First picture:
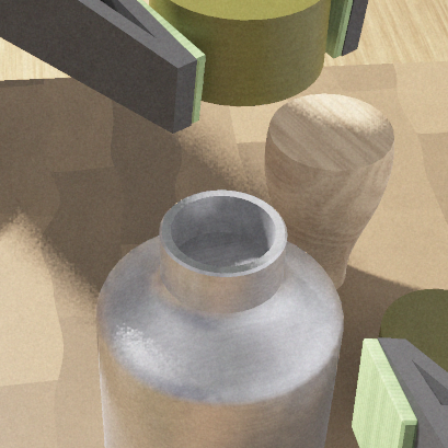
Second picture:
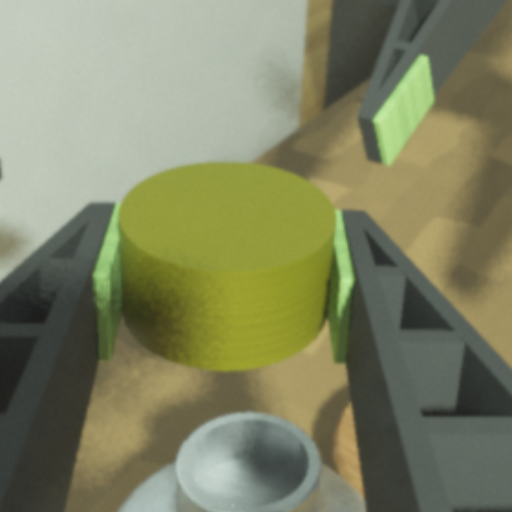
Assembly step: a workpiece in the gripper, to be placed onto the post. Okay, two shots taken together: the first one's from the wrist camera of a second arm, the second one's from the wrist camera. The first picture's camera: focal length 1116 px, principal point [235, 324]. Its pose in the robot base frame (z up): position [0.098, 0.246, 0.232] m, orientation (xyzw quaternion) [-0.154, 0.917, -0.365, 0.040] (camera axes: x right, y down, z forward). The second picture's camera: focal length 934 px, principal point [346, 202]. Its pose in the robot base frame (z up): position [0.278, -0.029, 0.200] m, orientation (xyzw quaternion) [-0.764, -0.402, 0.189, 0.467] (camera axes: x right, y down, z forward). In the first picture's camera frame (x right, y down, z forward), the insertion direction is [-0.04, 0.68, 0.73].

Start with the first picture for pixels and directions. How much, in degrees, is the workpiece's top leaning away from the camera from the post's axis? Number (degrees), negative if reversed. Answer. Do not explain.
0

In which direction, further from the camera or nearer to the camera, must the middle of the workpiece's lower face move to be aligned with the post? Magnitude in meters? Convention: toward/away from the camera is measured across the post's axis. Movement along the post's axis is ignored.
0.0074 m nearer

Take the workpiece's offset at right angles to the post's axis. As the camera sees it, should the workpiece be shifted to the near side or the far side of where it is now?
the near side

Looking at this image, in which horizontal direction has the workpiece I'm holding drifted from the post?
To the right.

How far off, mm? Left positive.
-1.3 mm

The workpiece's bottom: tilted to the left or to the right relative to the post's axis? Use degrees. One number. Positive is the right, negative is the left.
0
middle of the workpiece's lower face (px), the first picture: [237, 55]
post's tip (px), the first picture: [223, 230]
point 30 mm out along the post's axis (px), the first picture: [227, 129]
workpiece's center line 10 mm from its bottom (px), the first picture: [239, 14]
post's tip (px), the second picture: [249, 460]
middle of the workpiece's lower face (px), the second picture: [226, 305]
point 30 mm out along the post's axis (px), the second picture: [255, 350]
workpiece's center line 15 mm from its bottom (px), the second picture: [228, 237]
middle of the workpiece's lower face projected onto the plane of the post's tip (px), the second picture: [221, 477]
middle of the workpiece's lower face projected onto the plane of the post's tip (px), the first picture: [229, 210]
